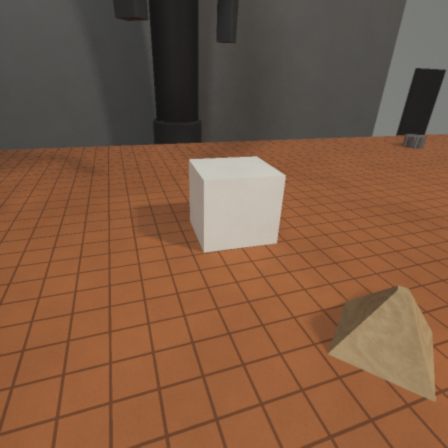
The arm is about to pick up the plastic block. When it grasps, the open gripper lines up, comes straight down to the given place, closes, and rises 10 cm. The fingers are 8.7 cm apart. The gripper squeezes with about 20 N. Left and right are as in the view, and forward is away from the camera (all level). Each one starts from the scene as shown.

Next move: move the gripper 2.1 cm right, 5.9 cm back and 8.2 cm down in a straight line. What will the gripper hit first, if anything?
The plastic block

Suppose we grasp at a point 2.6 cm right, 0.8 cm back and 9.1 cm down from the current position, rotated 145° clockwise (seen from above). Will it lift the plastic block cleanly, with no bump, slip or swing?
Yes.

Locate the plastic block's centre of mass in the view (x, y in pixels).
(232, 200)

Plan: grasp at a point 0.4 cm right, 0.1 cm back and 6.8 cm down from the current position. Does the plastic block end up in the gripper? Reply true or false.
false

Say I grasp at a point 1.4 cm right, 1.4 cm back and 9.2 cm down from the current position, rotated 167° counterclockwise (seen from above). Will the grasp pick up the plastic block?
No.

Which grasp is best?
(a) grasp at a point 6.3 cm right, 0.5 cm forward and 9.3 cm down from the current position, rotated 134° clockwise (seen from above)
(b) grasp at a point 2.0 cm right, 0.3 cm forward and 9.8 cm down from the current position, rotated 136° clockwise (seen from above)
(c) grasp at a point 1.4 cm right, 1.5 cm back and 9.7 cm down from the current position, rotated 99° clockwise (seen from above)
(b)

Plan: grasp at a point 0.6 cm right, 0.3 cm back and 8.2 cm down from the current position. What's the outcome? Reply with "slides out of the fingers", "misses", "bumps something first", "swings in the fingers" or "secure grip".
slides out of the fingers

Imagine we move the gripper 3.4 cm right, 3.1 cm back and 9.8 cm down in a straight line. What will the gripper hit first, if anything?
The plastic block

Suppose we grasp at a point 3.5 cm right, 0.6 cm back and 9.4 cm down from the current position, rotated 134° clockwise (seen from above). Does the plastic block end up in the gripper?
Yes.

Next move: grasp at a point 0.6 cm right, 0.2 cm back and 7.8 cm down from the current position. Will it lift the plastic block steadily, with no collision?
No

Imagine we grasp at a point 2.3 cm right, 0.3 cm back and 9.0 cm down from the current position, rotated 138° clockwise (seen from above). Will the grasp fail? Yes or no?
No

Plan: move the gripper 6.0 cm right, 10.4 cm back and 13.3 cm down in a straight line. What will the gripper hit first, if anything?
The plastic block

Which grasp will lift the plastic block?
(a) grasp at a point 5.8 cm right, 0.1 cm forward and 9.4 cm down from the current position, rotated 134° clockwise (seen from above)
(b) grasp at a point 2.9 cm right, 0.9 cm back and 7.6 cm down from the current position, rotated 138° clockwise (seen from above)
(b)
